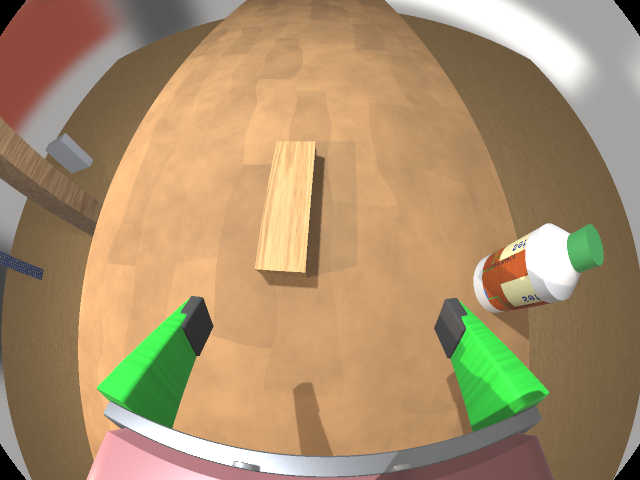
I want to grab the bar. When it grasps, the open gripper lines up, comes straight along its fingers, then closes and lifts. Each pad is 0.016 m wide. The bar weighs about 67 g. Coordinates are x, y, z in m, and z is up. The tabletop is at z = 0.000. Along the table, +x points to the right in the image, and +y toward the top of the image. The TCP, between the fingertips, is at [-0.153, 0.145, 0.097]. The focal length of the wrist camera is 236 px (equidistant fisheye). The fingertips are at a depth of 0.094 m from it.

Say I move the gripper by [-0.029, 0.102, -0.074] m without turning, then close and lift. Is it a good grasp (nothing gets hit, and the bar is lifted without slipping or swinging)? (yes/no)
yes

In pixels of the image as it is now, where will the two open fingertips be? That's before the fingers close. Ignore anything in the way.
[233, 197] and [349, 195]

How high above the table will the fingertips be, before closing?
0.023 m
